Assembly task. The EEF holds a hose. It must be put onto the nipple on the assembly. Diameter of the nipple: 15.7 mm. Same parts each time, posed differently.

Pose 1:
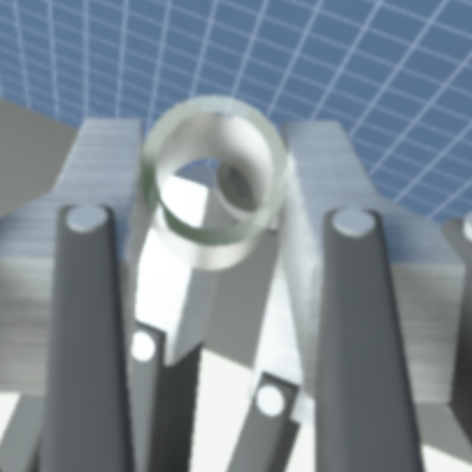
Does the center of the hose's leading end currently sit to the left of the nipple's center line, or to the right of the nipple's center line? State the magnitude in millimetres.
7 mm left

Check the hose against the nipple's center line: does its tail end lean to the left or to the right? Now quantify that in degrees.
15° right

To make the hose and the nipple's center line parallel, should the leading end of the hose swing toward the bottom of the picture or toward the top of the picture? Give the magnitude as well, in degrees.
5° up
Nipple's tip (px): (250, 175)

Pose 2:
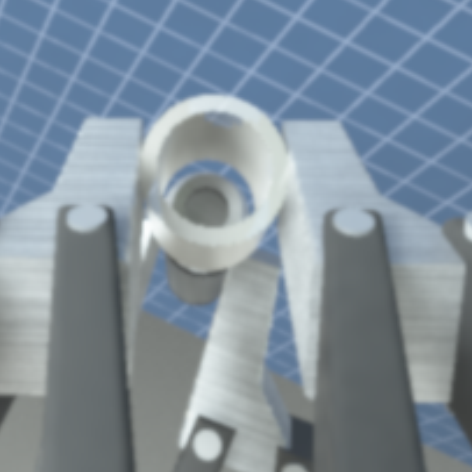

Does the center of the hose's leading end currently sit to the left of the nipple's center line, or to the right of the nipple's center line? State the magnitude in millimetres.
0 mm

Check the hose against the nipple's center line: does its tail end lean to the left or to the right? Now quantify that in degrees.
0°

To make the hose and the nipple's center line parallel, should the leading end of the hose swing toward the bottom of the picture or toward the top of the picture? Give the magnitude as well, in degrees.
0°
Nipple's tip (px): (206, 209)

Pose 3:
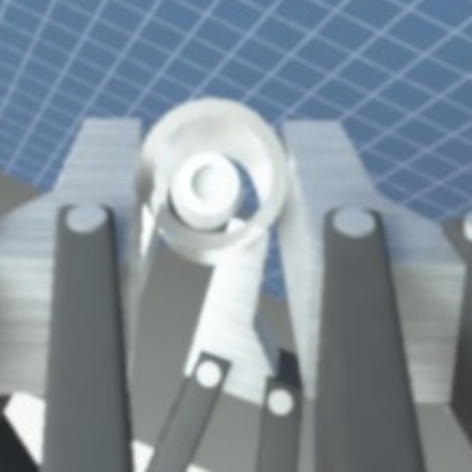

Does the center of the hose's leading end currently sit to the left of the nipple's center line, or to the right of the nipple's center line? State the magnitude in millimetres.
0 mm

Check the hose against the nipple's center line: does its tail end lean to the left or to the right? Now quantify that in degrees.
2° left

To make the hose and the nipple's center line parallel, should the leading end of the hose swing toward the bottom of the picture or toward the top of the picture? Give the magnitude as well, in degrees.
2° up
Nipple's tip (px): (208, 183)

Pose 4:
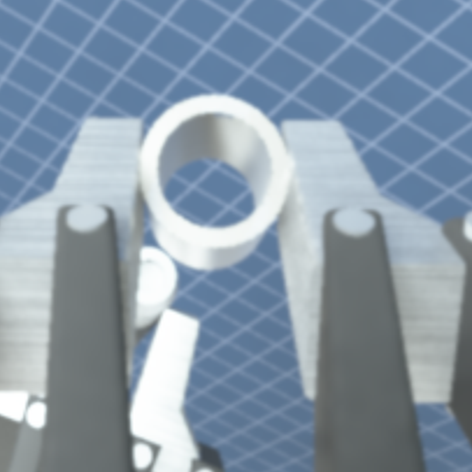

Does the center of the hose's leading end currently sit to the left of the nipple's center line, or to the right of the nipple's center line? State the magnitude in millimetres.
2 mm right

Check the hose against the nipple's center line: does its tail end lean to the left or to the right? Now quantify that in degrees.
9° left

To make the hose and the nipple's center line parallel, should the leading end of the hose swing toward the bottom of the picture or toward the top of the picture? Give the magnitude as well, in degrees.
6° down
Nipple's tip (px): (149, 275)

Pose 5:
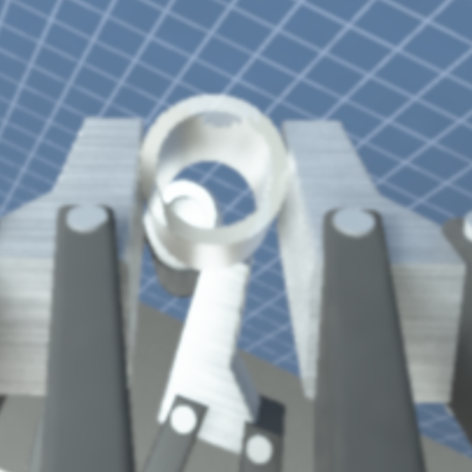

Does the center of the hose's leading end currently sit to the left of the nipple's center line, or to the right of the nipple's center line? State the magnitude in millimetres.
4 mm right

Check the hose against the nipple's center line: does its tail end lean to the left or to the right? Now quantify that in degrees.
0°

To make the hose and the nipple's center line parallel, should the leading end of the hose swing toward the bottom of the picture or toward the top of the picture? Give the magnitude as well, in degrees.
1° up
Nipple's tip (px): (183, 214)

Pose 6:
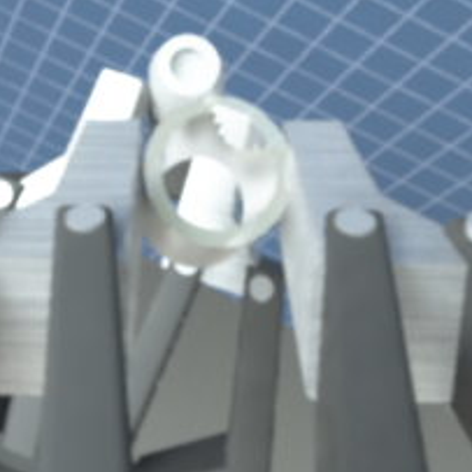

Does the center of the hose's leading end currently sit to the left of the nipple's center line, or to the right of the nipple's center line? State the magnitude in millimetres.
1 mm right

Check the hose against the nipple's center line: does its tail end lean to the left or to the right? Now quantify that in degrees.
3° right

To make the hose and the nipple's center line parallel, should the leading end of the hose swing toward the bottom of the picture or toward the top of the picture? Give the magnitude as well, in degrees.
0°
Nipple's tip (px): (188, 64)

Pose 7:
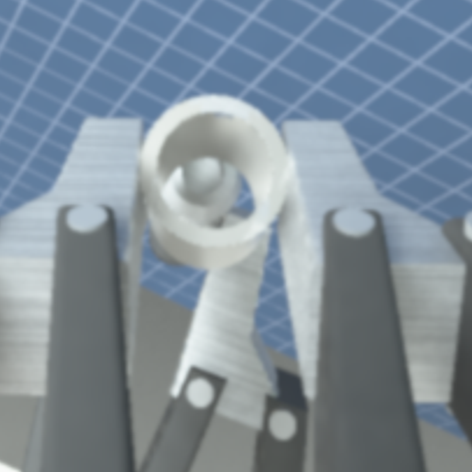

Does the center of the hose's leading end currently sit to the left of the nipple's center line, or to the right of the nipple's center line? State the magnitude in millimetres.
0 mm

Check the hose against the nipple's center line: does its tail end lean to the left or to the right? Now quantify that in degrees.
3° left

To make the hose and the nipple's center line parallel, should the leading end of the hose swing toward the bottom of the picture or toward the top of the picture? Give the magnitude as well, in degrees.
1° up
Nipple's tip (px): (202, 171)
